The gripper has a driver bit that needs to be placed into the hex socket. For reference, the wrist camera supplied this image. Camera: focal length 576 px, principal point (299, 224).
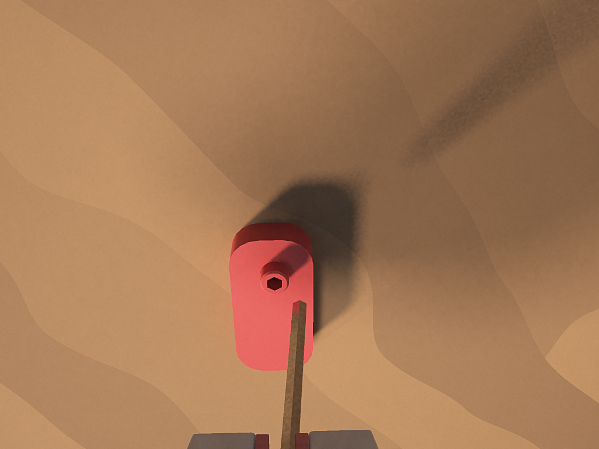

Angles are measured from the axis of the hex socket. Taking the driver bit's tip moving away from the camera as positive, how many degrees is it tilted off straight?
-4°
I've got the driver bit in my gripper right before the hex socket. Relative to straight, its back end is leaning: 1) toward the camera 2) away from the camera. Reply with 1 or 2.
2
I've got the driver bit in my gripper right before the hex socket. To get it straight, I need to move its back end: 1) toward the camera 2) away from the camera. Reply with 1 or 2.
1
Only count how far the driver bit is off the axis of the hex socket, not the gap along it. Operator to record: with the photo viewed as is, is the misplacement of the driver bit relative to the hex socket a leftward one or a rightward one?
Rightward
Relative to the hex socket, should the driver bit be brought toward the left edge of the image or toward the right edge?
It should be brought toward the left edge.
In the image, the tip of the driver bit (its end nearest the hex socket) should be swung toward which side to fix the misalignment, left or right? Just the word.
left
